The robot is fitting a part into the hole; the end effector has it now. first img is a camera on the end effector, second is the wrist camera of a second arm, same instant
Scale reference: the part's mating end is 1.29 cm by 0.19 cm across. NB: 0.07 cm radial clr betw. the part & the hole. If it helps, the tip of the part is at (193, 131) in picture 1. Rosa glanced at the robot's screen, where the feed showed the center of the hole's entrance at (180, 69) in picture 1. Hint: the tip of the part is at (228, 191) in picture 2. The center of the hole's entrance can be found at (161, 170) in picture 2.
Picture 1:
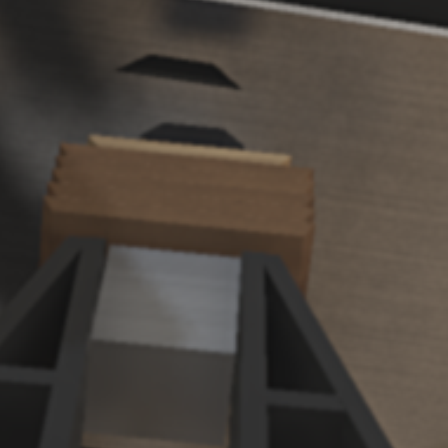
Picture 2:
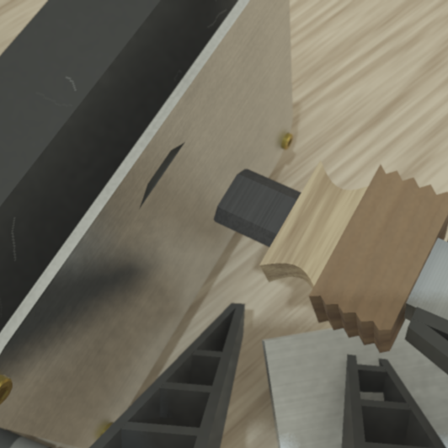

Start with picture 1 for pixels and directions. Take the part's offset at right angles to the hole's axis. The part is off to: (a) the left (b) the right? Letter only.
b
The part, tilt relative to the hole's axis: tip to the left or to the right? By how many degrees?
Right, 0.7°
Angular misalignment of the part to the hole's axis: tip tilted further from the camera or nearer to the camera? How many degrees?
Further, 5.5°
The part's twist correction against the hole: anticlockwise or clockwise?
The twist correction is clockwise.
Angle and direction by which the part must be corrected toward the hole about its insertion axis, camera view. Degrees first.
3.5° clockwise
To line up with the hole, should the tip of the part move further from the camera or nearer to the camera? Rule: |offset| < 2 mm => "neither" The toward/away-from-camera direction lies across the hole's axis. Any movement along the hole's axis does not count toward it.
neither
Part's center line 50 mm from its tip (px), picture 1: (165, 339)
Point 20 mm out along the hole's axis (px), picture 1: (170, 145)
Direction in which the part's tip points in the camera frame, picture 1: [0.03, -0.37, 0.93]
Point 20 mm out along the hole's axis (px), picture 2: (249, 213)
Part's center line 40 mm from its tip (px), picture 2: (413, 275)
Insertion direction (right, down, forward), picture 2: [-0.89, -0.43, 0.15]
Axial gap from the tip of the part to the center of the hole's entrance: 13.6 mm
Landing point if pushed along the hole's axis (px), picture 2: (169, 163)
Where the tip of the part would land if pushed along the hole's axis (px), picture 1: (198, 80)
